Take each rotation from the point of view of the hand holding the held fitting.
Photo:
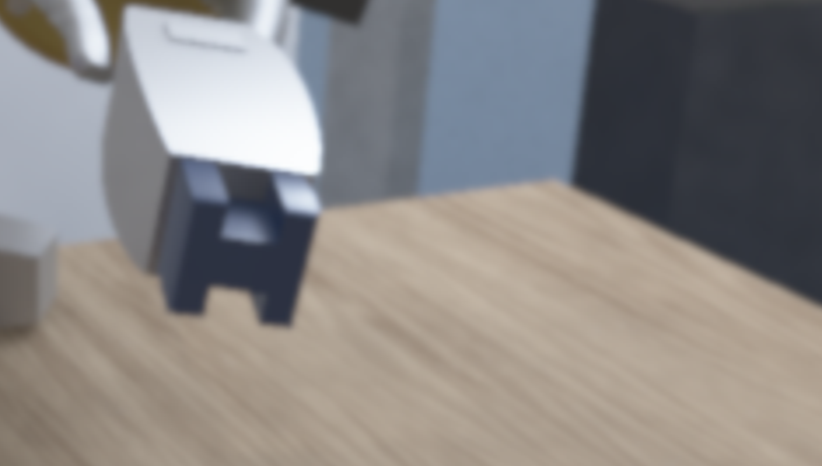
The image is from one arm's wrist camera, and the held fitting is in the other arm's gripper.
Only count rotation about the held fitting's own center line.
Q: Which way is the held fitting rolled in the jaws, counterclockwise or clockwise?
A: Clockwise
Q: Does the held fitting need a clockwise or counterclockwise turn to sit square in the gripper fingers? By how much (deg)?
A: Counterclockwise, 8°
